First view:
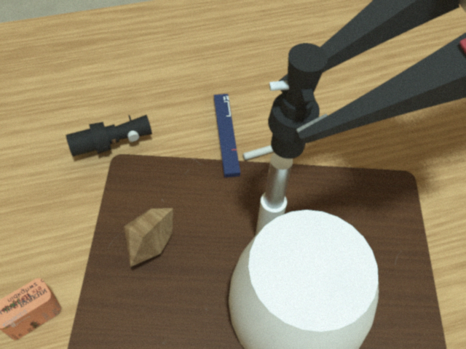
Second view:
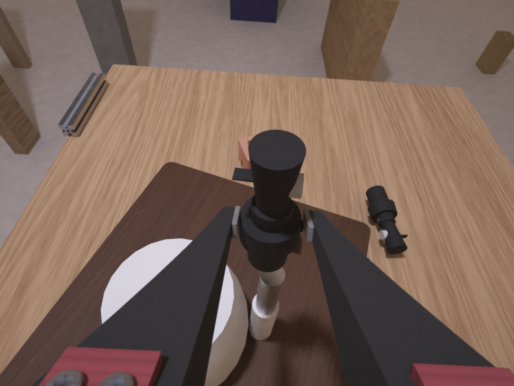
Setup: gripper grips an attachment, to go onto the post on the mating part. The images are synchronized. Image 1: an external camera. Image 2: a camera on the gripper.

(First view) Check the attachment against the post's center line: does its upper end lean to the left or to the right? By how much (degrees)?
Right, 1°

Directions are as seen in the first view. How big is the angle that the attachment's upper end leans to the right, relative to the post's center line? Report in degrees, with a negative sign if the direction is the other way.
1

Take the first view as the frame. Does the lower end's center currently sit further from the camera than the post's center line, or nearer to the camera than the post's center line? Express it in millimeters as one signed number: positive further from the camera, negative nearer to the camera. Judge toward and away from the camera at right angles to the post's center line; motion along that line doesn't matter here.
-5.2

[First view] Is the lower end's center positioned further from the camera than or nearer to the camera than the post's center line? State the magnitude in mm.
Nearer, 5.2 mm

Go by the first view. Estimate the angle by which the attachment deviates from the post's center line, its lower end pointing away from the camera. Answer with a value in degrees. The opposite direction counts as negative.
2

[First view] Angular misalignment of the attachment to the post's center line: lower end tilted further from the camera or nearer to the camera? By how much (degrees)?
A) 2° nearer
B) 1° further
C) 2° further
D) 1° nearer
C
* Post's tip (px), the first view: [281, 160]
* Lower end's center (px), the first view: [287, 145]
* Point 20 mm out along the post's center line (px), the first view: [284, 143]
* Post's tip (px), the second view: [272, 273]
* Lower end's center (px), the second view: [267, 253]
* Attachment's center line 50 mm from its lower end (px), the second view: [272, 201]
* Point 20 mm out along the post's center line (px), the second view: [275, 259]
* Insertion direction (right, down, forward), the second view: [-0.05, 0.62, 0.78]
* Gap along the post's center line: 26.0 mm
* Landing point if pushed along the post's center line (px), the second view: [264, 272]
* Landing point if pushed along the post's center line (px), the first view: [283, 166]
